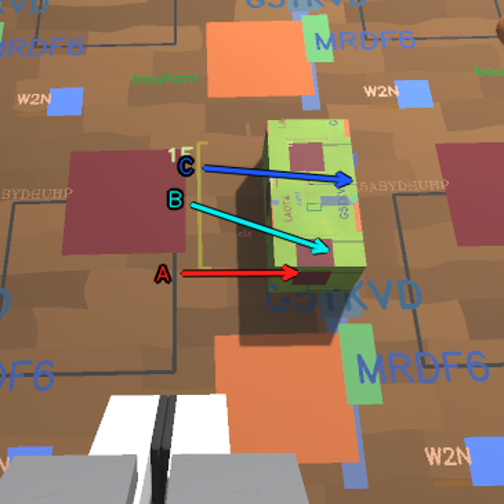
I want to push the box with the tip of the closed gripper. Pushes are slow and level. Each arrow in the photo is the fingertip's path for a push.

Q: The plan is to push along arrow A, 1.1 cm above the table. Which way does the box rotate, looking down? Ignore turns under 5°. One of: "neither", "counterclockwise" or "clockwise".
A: counterclockwise
